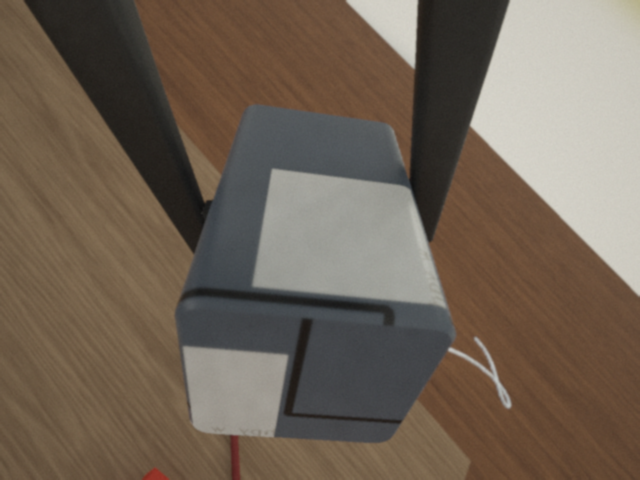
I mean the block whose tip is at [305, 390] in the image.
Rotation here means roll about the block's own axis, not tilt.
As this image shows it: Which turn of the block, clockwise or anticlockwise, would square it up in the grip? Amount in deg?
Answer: Anticlockwise, 15°
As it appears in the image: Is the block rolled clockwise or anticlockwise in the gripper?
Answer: Clockwise
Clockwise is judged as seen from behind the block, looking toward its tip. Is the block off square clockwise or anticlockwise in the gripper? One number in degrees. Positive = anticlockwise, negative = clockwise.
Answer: 15
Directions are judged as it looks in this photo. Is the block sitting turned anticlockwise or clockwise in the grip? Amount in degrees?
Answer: Clockwise, 15°
